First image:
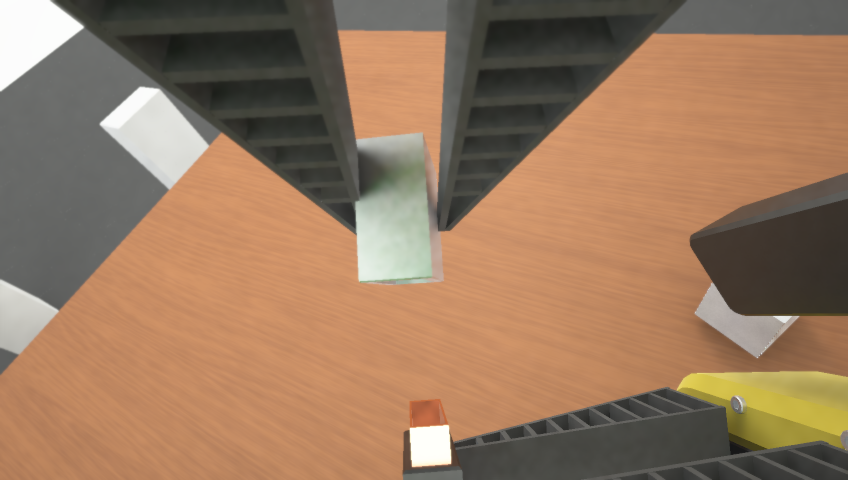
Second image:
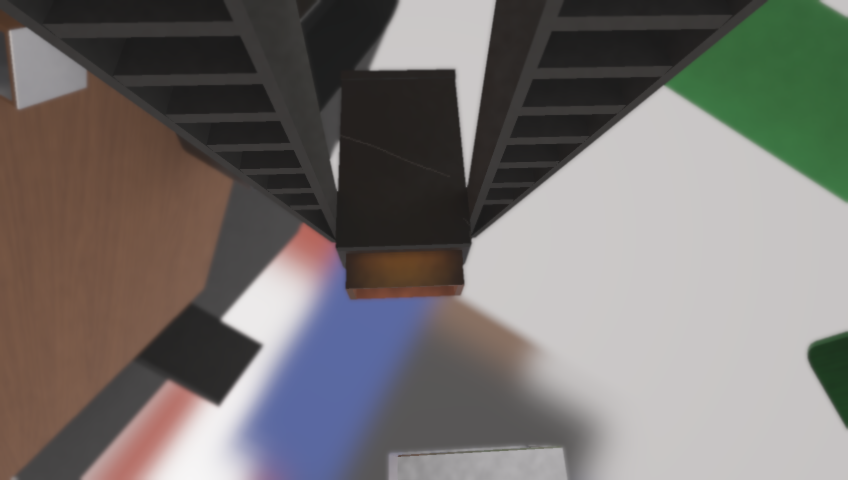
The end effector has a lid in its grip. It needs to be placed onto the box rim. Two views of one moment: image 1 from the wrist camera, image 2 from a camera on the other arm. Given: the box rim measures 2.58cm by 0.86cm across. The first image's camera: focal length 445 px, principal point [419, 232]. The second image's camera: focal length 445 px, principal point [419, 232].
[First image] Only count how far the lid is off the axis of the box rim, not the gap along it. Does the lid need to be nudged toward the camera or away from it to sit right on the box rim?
Away from it
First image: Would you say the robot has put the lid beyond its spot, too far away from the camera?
No
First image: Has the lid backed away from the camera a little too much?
No
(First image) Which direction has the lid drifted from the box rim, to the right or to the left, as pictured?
It has drifted to the left.
